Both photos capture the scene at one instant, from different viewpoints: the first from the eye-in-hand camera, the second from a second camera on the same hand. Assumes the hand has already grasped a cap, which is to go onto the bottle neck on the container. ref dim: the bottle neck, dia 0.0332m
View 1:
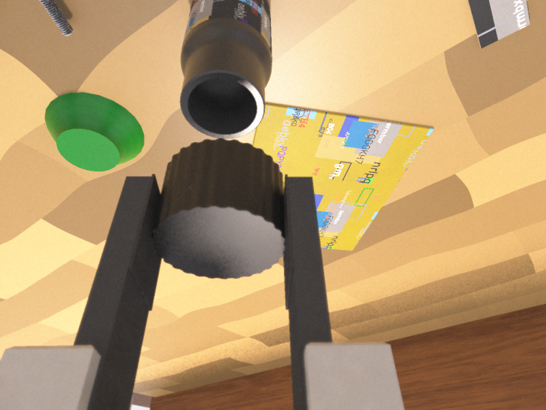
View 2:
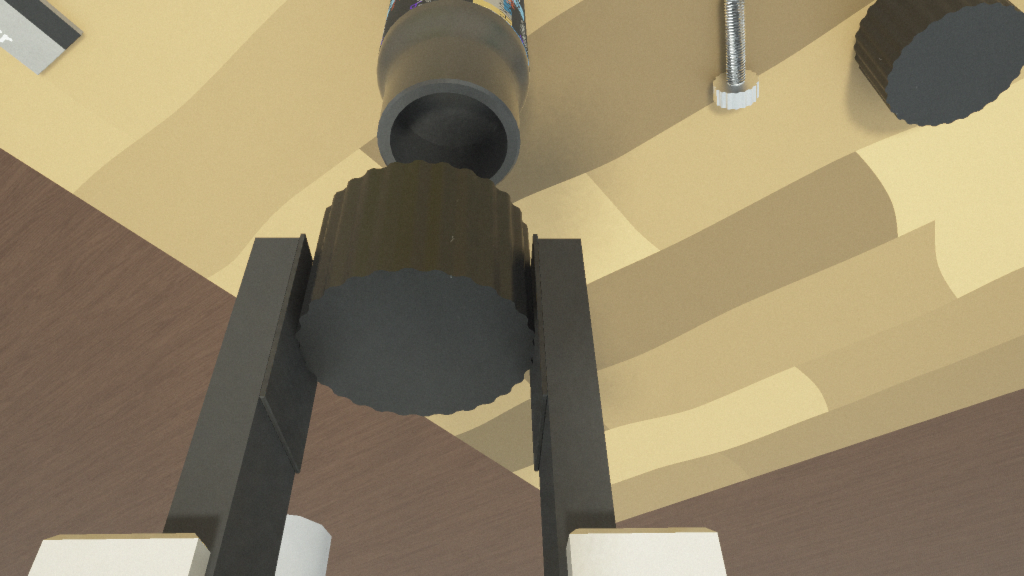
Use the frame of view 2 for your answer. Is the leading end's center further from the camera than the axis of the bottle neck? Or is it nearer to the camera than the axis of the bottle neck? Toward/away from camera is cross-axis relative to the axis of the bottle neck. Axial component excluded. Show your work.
View 2: leading end at [426, 244], bottle neck at [449, 144]
View 1: leading end at [225, 182], bottle neck at [222, 108]
Let g be the gap along the axis, d the offset away from view 2's camera, and s the offset to the right in view 2
s ≈ -3.0 mm
In view 2 it looks 19.1 mm out along the axis: 0.57 g + 0.82 d + 0.01 s = 19.1
In view 1 it looks 24.2 mm out along the axis: 0.62 g - 0.78 d + 0.02 s = 24.2
Solving: g = 36.5 mm, d = -2.1 mm
Answer: nearer

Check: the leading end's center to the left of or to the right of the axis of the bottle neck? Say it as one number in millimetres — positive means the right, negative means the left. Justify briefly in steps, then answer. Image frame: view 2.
Leading end at [426, 244], bottle neck at [449, 144]
Gap along the axis ≈ 36.4 mm
Pushed straight on, it lands at [436, 136]
Its miss has a component of 13.1 px to the left
Scale that way ≈ 4.36 px/mm
Offset = 13.1 / 4.36 = 3.0 mm
Answer: -3.0
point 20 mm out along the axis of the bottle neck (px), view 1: [219, 143]
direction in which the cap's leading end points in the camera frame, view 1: [-0.01, -0.78, 0.62]
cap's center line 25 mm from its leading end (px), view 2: [418, 346]
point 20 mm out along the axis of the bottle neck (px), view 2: [445, 199]
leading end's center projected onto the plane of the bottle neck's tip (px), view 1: [230, 113]
